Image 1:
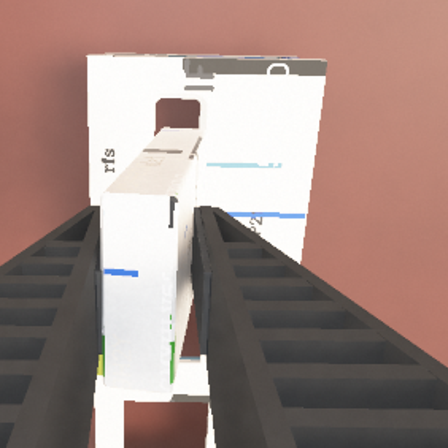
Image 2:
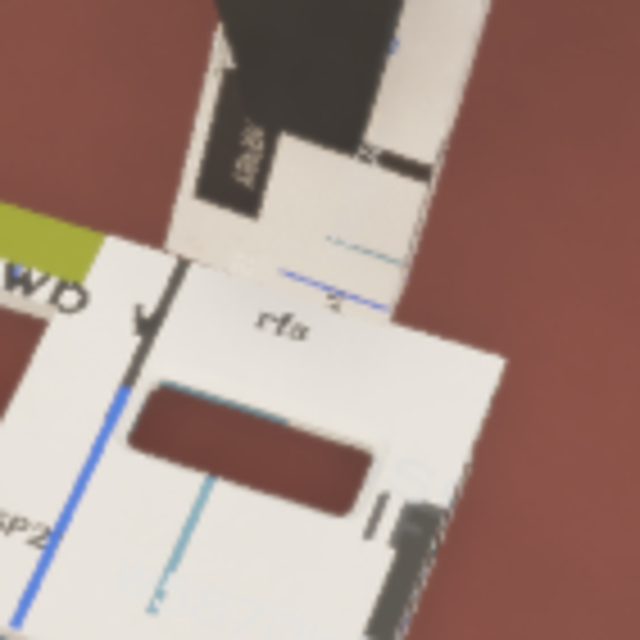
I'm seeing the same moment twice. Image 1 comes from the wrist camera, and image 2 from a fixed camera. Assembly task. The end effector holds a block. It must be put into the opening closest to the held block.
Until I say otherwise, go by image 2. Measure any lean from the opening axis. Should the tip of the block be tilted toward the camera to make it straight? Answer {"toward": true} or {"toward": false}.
{"toward": false}
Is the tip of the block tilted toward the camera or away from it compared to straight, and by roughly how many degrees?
Toward the camera, 7°
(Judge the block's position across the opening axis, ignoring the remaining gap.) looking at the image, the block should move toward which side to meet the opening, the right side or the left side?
the left side
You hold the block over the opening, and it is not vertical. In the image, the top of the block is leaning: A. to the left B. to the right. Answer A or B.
B
